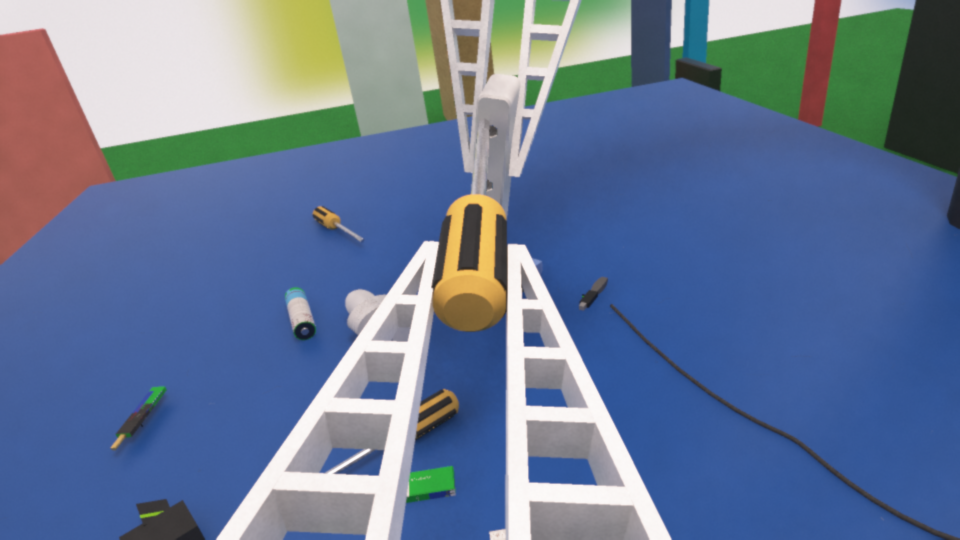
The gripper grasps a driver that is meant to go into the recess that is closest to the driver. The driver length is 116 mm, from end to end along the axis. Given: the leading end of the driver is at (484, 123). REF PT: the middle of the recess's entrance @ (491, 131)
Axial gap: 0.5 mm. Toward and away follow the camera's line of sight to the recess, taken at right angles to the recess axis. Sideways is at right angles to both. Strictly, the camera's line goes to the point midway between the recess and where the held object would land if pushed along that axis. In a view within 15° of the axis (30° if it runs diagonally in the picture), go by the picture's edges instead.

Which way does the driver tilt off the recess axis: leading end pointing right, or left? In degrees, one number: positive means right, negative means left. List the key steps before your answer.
Leading end at (484, 123)
50 mm back along its center line: (479, 182)
If it were straight, that would be at (455, 181)
The difference has a component of 22.3 px right
At about 3.01 px/mm, that's 22.3 / 3.01 = 7.4 mm
Its back end leans asin(7.4 / 50) = 9° that way, so its leading end points left
=> -9
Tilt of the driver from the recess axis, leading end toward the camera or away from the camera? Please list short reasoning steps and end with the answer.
Leading end at (484, 123)
50 mm back along its center line: (479, 182)
If it were straight, that would be at (455, 181)
The difference has a component of 8.8 px toward the camera
At about 2.61 px/mm, that's 8.8 / 2.61 = 3.4 mm
Its back end leans asin(3.4 / 50) = 4° that way, so its leading end points away from the camera
=> Away
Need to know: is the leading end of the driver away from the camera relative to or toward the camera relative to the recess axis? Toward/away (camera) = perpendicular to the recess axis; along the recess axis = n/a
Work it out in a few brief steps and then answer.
Leading end at (484, 123), recess at (491, 131)
Gap along the axis ≈ 0.5 mm
Pushed straight in, it lands at (484, 123)
Its miss has a component of 4.1 px toward the camera
Scale that way ≈ 2.3 px/mm
Offset = 4.1 / 2.3 = 1.8 mm
=> Toward
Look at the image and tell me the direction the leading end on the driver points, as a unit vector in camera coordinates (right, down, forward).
[0.04, -0.59, 0.81]
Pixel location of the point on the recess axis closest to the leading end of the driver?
(491, 131)
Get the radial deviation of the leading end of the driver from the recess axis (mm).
4.2 mm
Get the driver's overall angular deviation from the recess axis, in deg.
9 deg
